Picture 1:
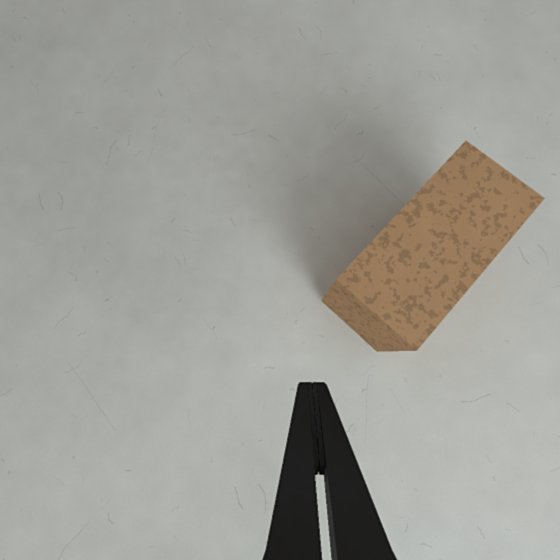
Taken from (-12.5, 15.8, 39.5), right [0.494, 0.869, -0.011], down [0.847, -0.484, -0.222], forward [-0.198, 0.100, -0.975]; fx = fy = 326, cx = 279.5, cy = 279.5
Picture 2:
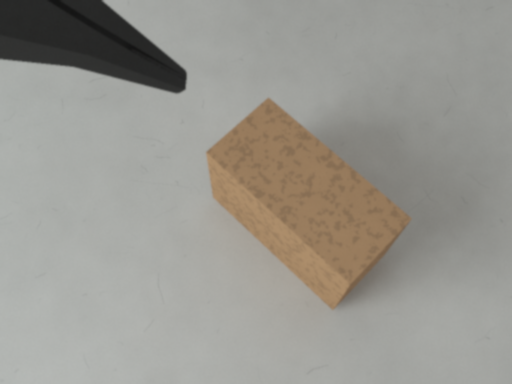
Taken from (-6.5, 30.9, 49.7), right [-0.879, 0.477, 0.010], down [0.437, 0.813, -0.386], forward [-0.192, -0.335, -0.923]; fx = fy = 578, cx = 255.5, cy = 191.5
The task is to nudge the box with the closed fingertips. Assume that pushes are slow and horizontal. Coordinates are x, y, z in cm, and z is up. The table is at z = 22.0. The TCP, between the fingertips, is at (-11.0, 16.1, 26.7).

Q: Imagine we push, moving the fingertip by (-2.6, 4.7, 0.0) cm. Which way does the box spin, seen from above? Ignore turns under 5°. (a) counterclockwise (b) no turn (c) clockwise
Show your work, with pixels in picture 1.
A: The push goes from (311, 386) to (379, 267).
In picture 1, it goes mostly up.
The center of mass is at (416, 256). Projected to the push's height, it's at (437, 242).
The push's line passes left of the center of mass.
Pushing up, left of the center of mass, turns it clockwise.
Answer: c

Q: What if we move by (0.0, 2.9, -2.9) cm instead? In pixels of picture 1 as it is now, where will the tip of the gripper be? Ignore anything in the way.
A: (359, 348)

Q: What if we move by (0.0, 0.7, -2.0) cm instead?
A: (321, 373)

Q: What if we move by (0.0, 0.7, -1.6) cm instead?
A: (321, 374)

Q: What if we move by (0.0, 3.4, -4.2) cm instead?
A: (361, 344)
